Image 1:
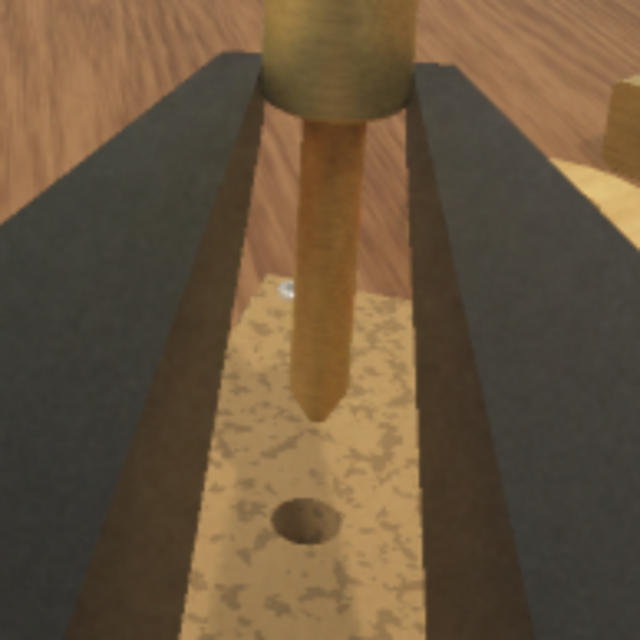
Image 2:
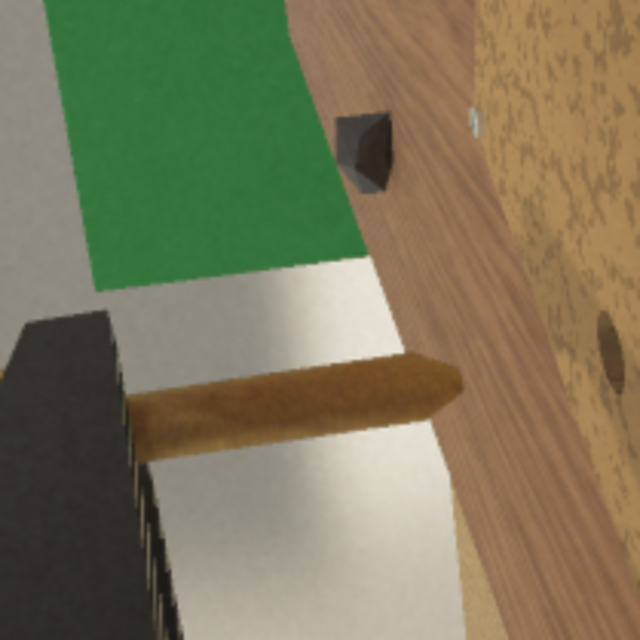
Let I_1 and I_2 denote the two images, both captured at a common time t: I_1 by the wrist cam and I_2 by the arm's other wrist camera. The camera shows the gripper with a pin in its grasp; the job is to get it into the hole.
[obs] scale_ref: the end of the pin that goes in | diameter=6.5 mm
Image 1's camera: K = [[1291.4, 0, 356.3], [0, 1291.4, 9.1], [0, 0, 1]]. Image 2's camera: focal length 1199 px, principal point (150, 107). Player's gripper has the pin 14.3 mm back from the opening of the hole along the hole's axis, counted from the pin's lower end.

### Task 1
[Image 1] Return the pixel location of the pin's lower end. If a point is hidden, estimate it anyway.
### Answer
(316, 417)
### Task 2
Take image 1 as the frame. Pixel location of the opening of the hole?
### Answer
(306, 520)
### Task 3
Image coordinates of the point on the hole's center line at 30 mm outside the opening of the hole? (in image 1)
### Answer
(329, 280)
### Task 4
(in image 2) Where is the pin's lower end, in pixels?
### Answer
(461, 380)
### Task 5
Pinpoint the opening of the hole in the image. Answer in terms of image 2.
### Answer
(610, 352)
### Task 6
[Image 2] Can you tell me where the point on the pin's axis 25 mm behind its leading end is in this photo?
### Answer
(200, 418)
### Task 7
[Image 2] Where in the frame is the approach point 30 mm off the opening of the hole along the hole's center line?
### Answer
(294, 390)
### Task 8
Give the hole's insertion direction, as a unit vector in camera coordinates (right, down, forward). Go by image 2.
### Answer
[0.99, -0.14, -0.08]
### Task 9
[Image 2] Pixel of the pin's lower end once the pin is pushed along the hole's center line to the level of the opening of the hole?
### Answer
(615, 361)
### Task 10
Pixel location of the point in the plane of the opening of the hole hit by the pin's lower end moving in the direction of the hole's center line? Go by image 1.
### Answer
(306, 528)
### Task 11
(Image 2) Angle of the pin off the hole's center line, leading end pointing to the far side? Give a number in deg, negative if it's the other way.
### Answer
-1
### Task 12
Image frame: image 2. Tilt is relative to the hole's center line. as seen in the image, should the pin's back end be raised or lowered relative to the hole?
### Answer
it should be raised.
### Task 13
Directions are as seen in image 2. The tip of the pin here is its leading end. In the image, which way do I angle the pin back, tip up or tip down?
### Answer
Tip down
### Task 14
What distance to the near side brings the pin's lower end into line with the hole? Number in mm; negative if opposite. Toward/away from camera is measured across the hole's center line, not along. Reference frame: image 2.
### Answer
-1
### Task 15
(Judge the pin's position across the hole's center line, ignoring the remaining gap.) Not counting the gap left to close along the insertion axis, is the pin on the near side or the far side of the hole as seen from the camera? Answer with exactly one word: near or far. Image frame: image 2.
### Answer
near
